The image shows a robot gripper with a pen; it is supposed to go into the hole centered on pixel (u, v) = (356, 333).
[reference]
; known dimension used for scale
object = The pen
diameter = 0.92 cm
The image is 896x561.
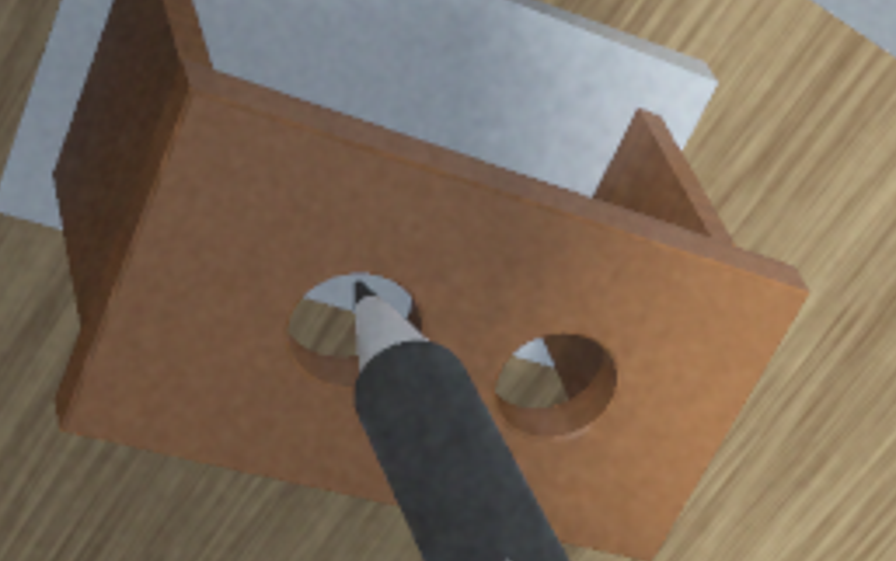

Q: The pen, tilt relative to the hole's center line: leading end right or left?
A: Left

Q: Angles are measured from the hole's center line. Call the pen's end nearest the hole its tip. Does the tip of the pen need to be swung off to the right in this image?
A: Yes.

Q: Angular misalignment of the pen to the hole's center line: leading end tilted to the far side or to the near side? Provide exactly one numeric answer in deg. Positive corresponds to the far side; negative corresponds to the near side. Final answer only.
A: 4

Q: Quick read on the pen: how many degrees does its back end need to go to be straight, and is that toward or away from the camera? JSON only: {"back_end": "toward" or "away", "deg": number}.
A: {"back_end": "away", "deg": 4}

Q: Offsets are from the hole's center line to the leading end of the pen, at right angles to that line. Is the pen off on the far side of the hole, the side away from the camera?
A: No

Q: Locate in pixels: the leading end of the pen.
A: (358, 285)

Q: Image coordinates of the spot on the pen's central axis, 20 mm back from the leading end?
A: (418, 405)

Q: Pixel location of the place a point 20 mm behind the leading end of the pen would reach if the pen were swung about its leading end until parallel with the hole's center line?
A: (407, 426)

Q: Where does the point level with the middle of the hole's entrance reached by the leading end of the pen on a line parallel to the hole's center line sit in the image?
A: (341, 236)
